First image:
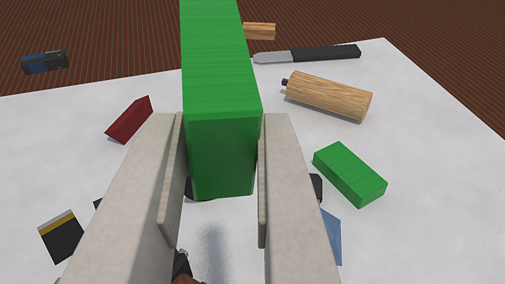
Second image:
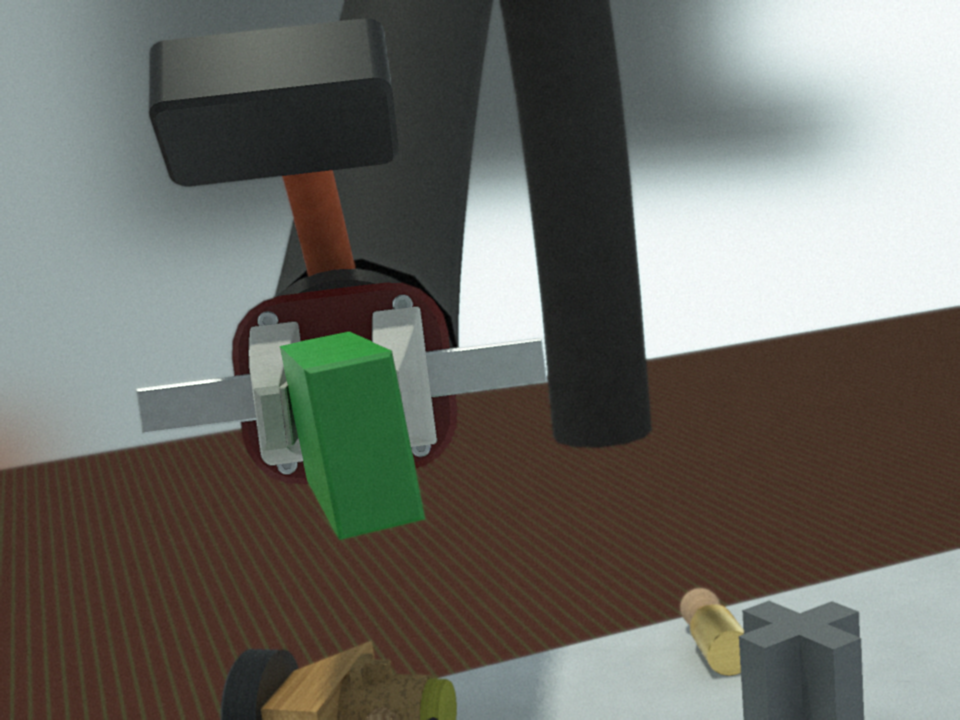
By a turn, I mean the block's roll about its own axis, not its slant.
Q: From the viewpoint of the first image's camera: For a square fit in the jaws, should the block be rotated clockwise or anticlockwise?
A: anticlockwise
